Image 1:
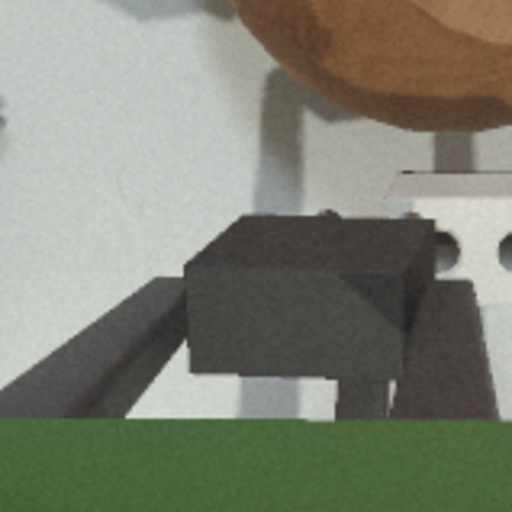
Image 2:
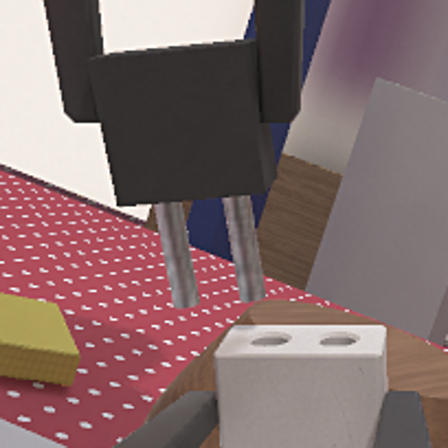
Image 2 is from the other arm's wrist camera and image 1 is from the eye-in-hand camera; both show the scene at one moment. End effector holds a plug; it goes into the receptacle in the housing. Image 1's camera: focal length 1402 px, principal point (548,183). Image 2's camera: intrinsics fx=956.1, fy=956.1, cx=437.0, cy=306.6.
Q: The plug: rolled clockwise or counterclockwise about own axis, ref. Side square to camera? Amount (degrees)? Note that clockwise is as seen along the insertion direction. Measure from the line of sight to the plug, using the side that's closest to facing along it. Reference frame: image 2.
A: clockwise, 15.1°

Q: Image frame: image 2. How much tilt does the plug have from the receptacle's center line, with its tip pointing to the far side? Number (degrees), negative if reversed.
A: 1.5

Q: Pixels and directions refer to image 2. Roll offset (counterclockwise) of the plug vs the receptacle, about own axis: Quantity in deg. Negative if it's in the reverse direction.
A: 0.0

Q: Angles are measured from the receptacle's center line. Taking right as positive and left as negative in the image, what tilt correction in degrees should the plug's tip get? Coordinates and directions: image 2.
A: -5.8°

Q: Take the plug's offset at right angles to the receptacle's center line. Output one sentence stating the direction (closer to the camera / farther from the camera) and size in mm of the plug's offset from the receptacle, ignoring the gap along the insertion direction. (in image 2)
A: The plug is 7.9 mm farther from the camera.
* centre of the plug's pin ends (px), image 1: (370,226)
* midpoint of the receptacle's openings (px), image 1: (478,253)
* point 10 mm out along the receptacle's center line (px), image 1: (476,269)
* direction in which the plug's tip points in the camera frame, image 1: [0.07, -0.22, 0.97]
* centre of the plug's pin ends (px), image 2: (220,301)
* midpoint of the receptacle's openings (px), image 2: (303,338)
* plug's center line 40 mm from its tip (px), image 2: (179,73)
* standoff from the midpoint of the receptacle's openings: 5.4 mm
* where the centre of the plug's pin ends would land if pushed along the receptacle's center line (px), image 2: (222,329)
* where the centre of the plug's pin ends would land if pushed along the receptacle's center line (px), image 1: (373,218)
